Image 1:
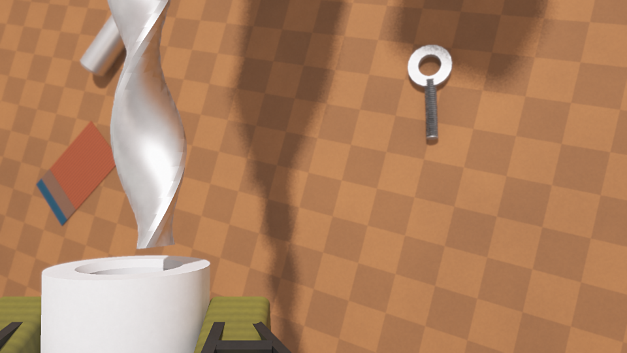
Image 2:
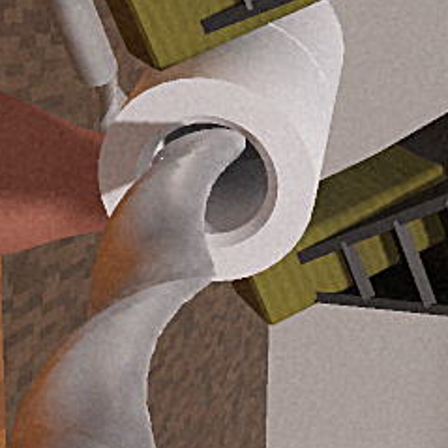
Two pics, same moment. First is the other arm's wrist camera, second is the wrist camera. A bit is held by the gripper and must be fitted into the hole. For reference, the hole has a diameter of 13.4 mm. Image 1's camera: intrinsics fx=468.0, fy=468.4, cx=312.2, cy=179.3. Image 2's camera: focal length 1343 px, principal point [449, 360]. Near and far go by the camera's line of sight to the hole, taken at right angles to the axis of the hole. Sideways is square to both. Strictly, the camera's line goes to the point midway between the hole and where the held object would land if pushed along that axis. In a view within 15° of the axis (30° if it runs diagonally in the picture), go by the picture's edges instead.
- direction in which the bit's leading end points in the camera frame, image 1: [0.10, 0.99, -0.10]
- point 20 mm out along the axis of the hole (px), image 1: [132, 139]
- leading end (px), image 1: [156, 246]
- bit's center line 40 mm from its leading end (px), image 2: [114, 369]
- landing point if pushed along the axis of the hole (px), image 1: [156, 267]
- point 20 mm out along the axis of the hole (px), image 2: [177, 257]

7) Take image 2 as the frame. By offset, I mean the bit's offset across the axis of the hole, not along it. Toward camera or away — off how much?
4.1 mm toward the camera.
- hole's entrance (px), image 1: [131, 265]
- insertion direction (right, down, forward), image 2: [-0.01, -0.48, 0.88]
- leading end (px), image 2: [198, 154]
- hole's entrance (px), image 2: [207, 183]
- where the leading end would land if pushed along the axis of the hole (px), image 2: [202, 144]

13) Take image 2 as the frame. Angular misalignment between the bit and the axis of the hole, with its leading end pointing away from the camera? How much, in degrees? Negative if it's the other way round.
-6.8
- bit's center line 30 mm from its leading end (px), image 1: [144, 59]
